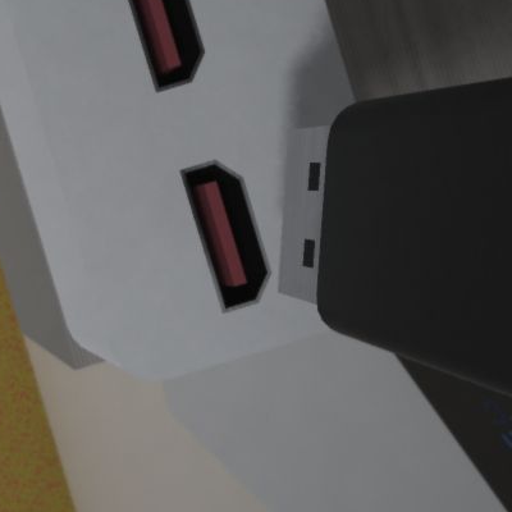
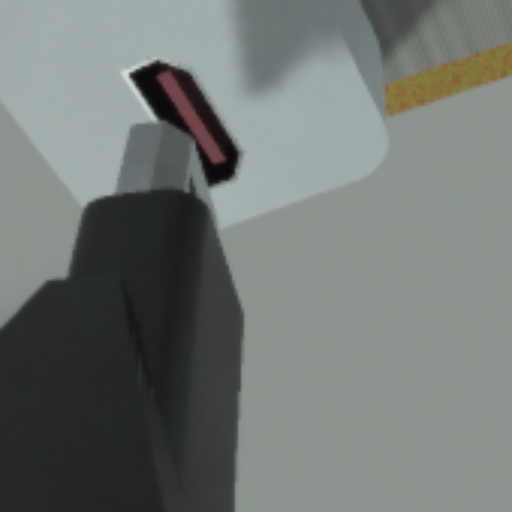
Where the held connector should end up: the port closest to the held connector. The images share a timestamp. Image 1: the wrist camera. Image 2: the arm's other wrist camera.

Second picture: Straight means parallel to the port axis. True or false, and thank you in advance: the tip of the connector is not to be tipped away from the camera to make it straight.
False
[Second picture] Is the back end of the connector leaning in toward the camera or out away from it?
away
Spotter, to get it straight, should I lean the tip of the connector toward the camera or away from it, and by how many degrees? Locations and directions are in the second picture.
Away from the camera, 6°
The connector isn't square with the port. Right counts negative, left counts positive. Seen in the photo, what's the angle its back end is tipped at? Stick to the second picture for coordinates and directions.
-2°
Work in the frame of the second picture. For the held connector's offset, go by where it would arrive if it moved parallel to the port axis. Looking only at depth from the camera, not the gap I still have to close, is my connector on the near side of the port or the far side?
It's on the near side.
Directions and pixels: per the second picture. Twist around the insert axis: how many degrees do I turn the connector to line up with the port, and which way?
17°, counterclockwise
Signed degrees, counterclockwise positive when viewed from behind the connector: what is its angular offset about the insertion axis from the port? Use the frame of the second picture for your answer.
-17
